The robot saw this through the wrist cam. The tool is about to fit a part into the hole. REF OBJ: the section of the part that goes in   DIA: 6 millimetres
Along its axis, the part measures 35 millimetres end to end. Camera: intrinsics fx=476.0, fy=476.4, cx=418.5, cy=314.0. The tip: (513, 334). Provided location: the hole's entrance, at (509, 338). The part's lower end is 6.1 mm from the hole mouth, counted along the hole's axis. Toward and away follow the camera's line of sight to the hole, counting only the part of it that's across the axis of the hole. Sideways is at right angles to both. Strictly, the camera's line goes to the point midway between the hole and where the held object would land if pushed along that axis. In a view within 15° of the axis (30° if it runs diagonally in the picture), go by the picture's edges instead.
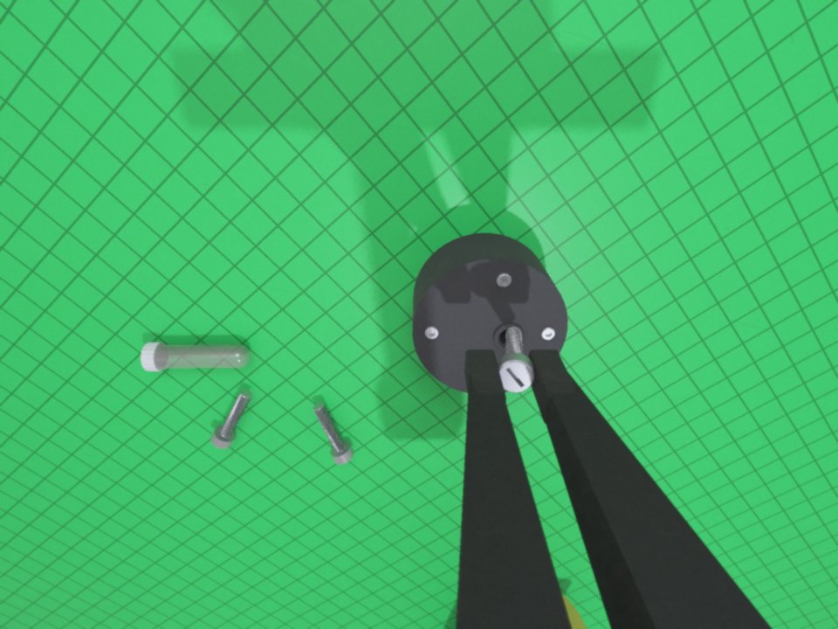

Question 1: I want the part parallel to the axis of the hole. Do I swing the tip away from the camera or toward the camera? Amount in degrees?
10° toward
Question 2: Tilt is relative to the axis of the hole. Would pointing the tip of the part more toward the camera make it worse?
No
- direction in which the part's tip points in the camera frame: [0.17, -0.34, 0.92]
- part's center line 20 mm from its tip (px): (514, 356)
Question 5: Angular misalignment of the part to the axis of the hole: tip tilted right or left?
right
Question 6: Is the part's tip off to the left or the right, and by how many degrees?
The right, 6°
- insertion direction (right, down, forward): [0.00, -0.46, 0.89]
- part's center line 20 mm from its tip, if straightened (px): (523, 363)
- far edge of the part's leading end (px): (515, 340)
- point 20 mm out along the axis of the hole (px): (518, 366)
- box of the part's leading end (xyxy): [505, 326, 521, 341]
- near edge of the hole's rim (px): (506, 330)
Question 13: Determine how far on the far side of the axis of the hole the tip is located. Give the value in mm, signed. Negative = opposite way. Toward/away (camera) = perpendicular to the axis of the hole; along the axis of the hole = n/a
-5.1
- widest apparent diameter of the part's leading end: 16 px
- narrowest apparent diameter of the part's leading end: 14 px
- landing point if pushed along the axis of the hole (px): (510, 326)
